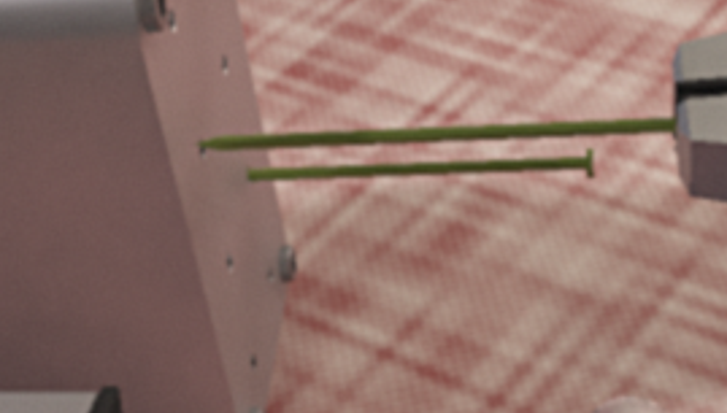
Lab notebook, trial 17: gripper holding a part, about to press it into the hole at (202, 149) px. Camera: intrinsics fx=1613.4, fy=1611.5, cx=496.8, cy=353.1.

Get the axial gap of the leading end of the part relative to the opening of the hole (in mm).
1.0
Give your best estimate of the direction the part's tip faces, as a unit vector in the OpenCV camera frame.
[-1.00, 0.03, 0.05]
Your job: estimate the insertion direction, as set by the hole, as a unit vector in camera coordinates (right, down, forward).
[-1.00, 0.03, 0.07]
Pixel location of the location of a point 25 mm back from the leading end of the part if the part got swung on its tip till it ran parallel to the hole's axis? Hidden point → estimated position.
(391, 137)
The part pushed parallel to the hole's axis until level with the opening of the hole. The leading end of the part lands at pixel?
(188, 144)
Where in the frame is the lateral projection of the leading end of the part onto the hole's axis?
(210, 148)
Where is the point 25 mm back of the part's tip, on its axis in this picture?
(392, 136)
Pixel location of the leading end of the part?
(196, 144)
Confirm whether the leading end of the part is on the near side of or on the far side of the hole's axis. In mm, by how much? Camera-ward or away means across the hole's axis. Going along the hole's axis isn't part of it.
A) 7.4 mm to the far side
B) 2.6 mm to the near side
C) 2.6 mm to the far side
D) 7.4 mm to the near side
D
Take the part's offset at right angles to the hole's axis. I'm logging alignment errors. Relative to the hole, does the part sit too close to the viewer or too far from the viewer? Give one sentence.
It sits too close to the viewer.
